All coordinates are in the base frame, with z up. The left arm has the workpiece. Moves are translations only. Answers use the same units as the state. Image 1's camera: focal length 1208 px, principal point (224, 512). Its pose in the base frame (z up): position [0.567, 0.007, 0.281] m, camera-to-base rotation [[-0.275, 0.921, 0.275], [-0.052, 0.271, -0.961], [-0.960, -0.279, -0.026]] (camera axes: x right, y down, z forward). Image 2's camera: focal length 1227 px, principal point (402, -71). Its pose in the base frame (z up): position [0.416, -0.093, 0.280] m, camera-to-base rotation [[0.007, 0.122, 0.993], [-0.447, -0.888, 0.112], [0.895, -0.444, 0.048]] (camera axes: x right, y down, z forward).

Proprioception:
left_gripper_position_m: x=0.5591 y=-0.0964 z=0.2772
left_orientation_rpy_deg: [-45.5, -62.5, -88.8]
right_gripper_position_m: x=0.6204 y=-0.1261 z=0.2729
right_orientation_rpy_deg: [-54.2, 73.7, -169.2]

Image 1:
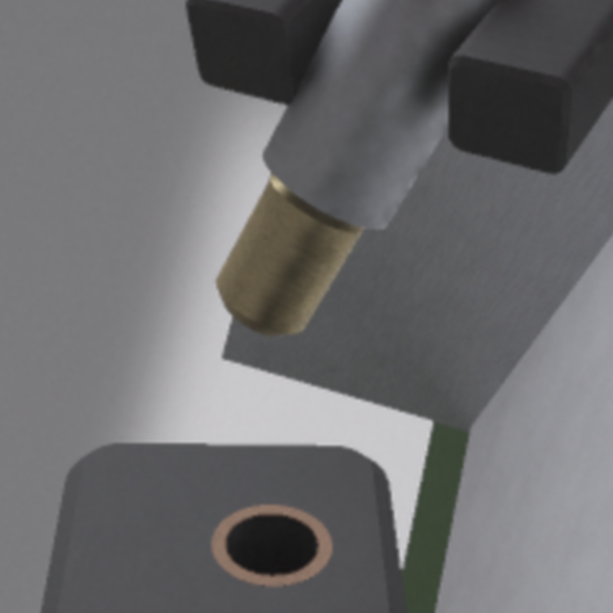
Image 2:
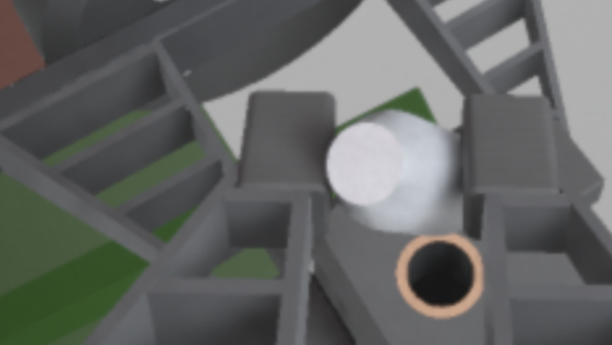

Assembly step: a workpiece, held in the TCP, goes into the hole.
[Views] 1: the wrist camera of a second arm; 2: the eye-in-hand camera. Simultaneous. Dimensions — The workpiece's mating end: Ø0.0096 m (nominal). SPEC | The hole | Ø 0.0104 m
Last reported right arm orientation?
[-54.2, 73.7, -169.2]

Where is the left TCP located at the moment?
x=0.5591 y=-0.0964 z=0.2772

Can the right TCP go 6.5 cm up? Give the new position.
x=0.6204 y=-0.1261 z=0.3379
